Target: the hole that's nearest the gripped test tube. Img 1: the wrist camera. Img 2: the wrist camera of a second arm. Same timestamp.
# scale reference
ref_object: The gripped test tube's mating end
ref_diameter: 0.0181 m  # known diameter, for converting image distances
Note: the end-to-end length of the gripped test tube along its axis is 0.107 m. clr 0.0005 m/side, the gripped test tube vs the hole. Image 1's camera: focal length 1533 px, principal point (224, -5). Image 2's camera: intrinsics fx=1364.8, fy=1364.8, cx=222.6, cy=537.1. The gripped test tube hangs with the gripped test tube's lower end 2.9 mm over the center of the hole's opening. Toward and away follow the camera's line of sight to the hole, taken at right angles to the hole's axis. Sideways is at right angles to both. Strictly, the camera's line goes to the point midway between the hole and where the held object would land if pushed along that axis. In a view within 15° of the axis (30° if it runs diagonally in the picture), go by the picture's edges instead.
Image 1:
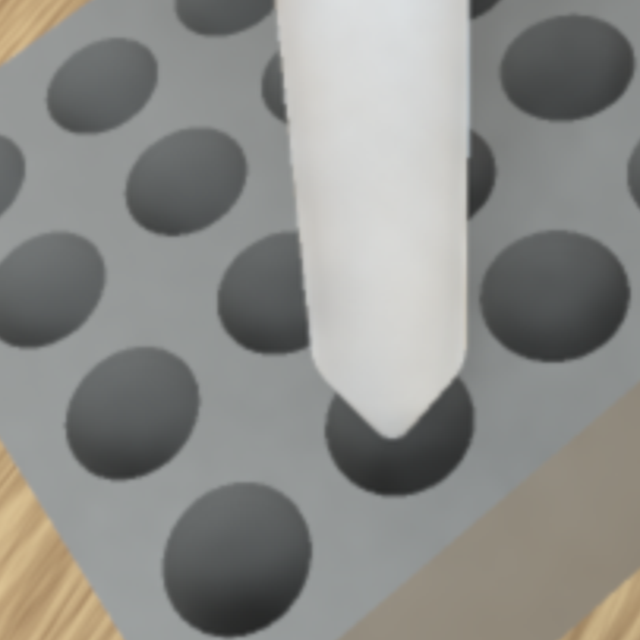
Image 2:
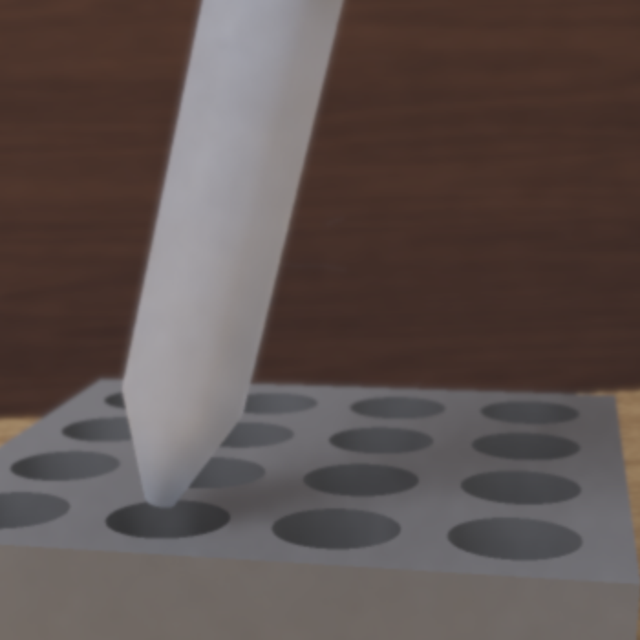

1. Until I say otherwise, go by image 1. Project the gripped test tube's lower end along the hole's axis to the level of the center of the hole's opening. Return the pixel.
(397, 432)

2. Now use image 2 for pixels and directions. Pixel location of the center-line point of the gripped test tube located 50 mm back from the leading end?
(234, 171)

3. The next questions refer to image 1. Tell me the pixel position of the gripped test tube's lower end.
(392, 422)

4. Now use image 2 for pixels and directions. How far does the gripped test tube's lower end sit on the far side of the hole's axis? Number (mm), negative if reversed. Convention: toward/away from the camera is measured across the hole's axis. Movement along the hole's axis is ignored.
-0.6

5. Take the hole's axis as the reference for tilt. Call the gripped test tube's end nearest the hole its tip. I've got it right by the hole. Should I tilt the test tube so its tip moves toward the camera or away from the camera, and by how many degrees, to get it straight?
Tip toward the camera, 4°

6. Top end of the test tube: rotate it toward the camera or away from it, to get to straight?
Away

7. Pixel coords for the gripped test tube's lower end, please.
(159, 501)

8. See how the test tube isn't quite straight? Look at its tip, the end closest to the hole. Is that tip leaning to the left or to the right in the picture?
Left

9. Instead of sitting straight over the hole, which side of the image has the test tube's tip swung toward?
Left

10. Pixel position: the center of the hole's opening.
(168, 518)

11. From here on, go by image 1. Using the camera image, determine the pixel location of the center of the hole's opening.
(398, 422)

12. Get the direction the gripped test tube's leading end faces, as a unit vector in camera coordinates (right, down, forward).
[0.10, 0.76, 0.64]

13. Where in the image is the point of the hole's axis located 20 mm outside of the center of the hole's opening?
(360, 347)

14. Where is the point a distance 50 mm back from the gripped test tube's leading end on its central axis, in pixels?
(378, 138)

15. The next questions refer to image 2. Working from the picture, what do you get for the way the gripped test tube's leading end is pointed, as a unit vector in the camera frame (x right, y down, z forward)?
[-0.22, 0.90, 0.37]

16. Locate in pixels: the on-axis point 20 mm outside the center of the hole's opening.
(163, 390)

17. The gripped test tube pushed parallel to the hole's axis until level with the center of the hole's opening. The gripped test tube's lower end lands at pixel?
(160, 520)

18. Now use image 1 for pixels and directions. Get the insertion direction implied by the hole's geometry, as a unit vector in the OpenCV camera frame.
[0.30, 0.63, 0.71]

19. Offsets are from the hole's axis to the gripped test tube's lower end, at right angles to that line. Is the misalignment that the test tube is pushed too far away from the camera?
No

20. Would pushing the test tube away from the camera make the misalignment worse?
No
